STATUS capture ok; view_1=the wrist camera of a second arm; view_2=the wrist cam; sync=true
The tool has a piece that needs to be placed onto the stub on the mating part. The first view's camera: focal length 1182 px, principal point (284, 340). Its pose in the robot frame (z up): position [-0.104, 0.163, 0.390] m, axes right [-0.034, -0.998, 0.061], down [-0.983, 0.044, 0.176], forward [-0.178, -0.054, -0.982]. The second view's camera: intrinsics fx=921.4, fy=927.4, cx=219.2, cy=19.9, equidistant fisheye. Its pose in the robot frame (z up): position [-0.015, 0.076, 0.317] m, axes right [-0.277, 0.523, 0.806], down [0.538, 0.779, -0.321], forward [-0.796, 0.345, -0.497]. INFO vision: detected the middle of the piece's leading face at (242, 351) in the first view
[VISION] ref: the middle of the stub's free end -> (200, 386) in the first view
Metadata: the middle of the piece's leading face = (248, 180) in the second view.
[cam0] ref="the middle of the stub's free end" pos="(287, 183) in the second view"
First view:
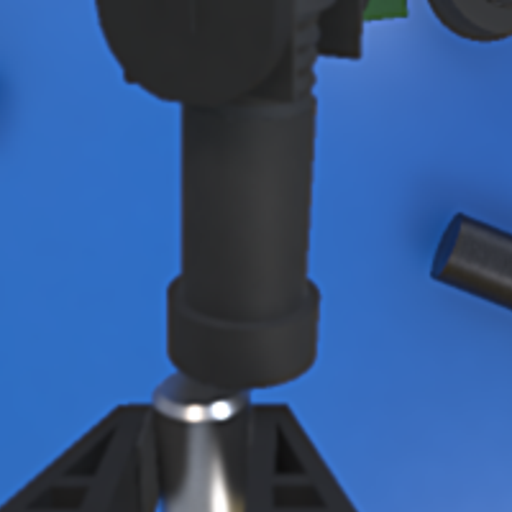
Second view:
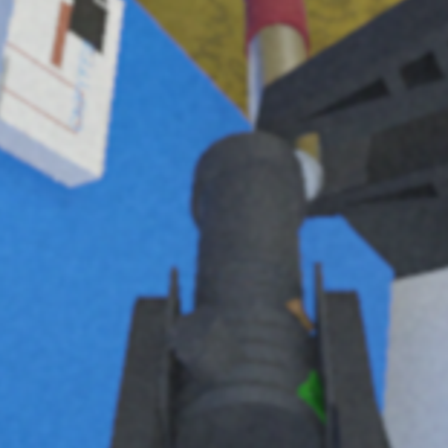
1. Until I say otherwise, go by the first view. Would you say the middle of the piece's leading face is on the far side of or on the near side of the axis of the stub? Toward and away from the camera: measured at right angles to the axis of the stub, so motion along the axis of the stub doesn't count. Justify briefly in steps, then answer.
The first view: leading end at (242, 351), stub at (200, 386)
The second view: leading end at (248, 180), stub at (287, 183)
Let g be the gap along the axis, d the offset away from the first view's camera, and s the offset to the right in the first view
s ≈ 5.9 mm
In the first view it looks 4.5 mm out along the axis: 0.87 g + 0.5 d - 0.01 s = 4.5
In the second view it looks -7.1 mm across the axis (right is positive): -0.9 d - 0.44 s = -7.1
Solving: g = 2.4 mm, d = 5.0 mm
So: far side
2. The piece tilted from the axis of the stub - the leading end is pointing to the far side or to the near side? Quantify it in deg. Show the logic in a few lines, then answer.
If it were straight, the piece would be seen about 62° from end-on
It's seen about 60° from end-on
Its rear end leans 62 - 60 = 2° to the near side, so its leading end points to the far side
So: 2 degrees to the far side
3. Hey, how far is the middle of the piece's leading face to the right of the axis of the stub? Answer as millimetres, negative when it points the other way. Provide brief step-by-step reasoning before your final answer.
Leading end at (242, 351), stub at (200, 386)
Gap along the axis ≈ 2.4 mm
Pushed straight on, it lands at (242, 366)
Its miss has a component of 42.8 px right
Scale that way ≈ 7.2 px/mm
Offset = 42.8 / 7.2 = 5.9 mm
So: +5.9
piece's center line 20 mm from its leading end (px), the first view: (245, 220)
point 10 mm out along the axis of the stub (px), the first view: (197, 321)
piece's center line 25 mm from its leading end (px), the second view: (248, 259)
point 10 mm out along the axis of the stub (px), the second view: (289, 215)
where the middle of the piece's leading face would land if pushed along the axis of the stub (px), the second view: (248, 172)
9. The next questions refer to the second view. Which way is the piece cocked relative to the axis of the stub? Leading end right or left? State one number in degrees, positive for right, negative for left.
0
